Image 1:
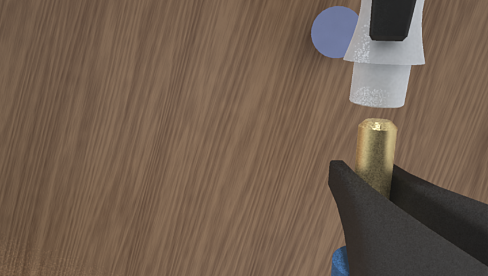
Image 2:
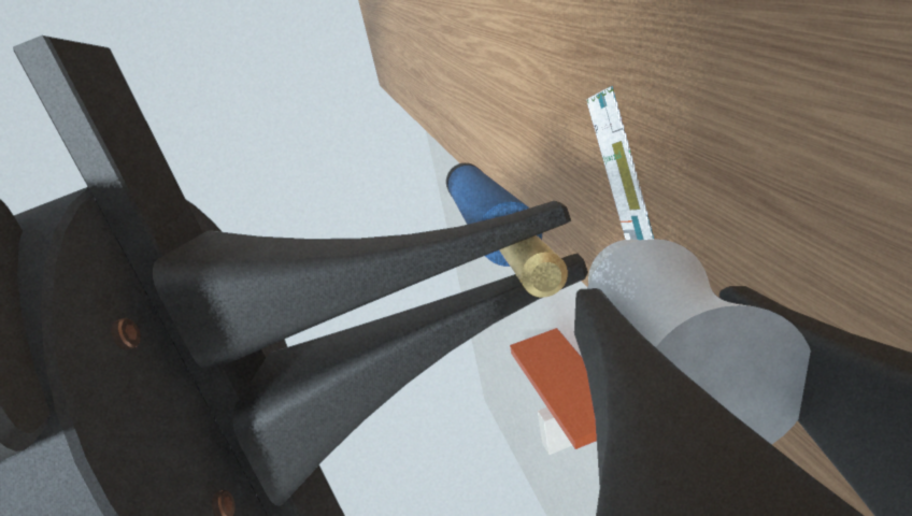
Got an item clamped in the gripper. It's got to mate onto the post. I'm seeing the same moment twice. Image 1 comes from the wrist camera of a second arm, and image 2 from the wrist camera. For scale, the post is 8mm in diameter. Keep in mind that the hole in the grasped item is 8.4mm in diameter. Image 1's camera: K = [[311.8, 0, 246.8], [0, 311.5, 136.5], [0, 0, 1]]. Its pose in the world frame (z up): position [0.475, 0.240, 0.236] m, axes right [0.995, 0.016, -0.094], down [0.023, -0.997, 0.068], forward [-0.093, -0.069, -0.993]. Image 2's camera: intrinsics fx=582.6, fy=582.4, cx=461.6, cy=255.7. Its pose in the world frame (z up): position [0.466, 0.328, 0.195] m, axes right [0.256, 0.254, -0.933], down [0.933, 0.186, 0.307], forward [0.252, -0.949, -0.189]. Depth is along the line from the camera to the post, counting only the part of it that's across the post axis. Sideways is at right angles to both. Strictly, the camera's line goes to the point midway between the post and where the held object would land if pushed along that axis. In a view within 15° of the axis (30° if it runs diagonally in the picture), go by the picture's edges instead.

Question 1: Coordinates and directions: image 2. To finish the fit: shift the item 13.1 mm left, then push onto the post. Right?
No. Tilt the item's rear end 4 degrees right and 3 degrees up in the image, pivoting on its leading end. Then make that move, and slide it straight on.
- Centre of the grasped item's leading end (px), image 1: x=375, y=102
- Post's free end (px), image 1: x=378, y=120
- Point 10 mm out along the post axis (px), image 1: x=382, y=74
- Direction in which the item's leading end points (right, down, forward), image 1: [-0.02, 0.95, 0.32]
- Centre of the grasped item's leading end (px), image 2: x=627, y=276
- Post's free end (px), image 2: x=546, y=277
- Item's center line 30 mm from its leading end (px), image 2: x=701, y=359
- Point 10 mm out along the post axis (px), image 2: x=561, y=295
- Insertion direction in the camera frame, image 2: [-0.09, -0.24, 0.97]
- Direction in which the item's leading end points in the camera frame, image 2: [-0.02, -0.29, 0.96]
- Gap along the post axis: 2.3 mm
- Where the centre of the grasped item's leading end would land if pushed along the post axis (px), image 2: x=622, y=273
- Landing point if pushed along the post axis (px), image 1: x=374, y=111

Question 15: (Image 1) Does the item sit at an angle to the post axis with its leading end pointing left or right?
Left
